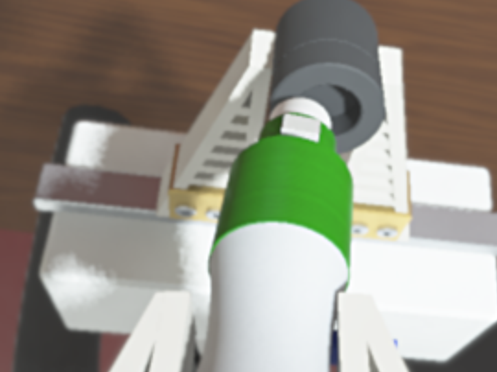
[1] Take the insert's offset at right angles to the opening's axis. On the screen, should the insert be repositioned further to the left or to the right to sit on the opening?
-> It should be repositioned further to the right.
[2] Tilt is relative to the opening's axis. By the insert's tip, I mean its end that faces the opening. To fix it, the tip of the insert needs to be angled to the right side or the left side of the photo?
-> It needs to be angled to the left side.
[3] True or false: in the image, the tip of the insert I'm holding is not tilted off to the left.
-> True
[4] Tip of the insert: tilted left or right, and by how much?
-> Right by 4.2°
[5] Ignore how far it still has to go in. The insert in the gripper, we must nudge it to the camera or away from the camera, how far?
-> Away from the camera, 1 mm.
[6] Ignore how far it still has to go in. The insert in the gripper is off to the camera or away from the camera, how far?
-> To the camera, 1 mm.
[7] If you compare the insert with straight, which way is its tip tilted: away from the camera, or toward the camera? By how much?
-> Away from the camera, 3.2 degrees
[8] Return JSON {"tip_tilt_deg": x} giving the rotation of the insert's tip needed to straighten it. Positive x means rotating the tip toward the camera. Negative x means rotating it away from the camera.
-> {"tip_tilt_deg": 3.2}
